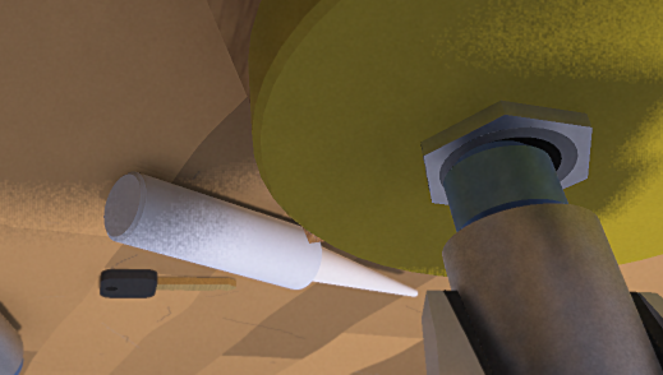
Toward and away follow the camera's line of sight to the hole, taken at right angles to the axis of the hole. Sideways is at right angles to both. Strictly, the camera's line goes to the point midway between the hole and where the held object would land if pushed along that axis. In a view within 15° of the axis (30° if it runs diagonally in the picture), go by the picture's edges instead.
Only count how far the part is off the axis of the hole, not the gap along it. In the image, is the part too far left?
Yes
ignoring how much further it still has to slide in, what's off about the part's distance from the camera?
it's too close
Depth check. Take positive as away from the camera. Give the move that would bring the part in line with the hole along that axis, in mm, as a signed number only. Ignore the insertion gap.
+5.2
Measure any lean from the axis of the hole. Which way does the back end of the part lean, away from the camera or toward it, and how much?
Away from the camera, 3.6 degrees.
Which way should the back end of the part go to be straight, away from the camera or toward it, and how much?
Toward the camera, 3.6 degrees.
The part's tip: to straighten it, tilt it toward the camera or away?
Away, by 3.6°.
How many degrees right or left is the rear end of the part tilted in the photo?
2.4° right.
